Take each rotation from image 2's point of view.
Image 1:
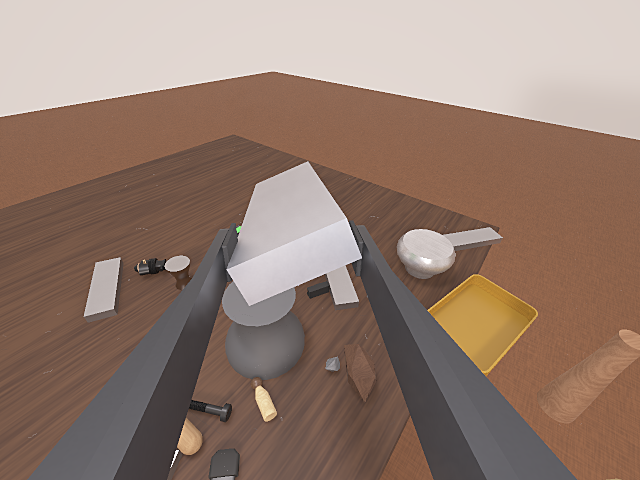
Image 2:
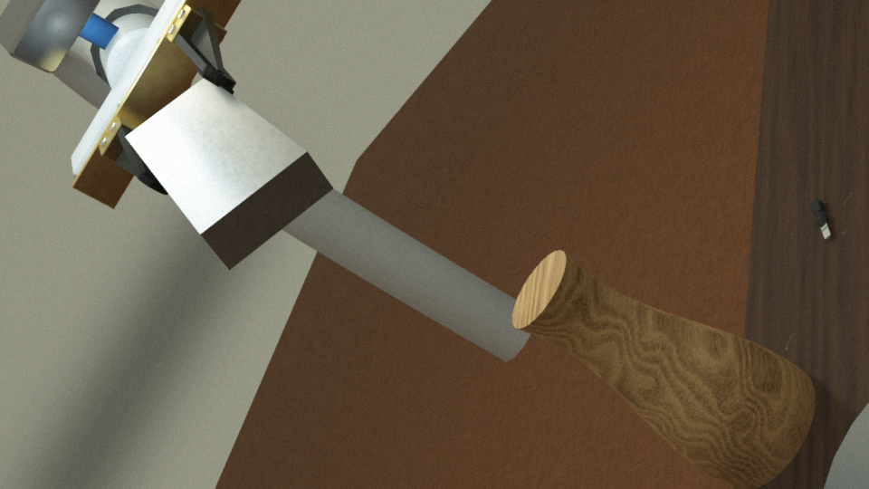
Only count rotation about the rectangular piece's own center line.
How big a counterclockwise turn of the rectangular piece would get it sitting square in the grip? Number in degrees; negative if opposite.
22
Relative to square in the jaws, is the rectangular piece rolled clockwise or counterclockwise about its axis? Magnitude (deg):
Clockwise, 22 degrees
